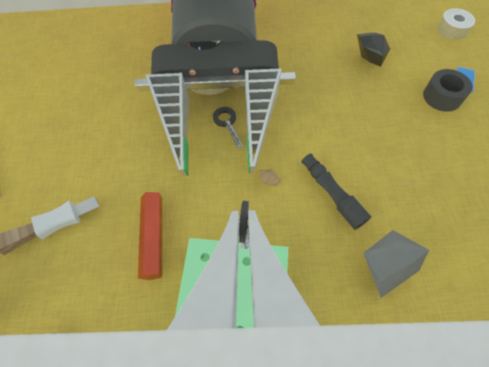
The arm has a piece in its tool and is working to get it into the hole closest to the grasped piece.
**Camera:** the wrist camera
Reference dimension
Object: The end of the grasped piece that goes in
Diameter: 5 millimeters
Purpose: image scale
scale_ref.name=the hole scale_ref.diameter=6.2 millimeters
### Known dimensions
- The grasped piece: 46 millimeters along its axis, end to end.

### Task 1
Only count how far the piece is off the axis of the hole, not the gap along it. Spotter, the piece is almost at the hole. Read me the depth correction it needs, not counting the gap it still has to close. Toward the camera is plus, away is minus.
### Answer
+1.8 mm
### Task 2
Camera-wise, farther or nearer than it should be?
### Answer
Farther
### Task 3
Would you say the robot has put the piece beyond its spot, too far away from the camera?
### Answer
Yes
